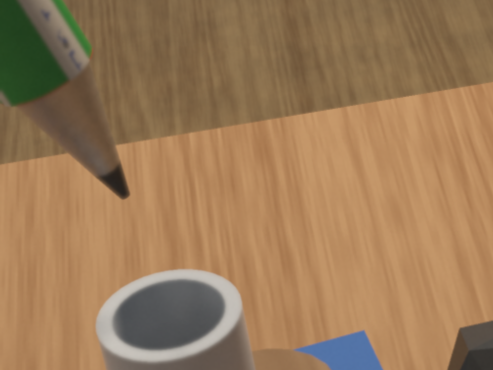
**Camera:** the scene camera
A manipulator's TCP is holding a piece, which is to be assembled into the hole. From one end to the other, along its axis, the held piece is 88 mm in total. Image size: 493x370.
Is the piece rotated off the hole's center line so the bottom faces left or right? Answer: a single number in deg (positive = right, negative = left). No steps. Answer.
18

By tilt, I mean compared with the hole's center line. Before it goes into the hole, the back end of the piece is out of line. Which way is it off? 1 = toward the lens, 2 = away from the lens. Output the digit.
2

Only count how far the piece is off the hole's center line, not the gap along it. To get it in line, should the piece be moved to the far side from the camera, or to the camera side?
To the camera side, 8.6 mm.
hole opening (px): (168, 314)
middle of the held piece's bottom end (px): (125, 196)
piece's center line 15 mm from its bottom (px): (60, 96)
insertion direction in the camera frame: [0.07, 0.80, 0.60]
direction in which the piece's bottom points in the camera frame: [0.38, 0.74, 0.55]
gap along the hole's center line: 12.1 mm
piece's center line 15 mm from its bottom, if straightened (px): (100, 88)
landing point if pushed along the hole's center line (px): (144, 276)
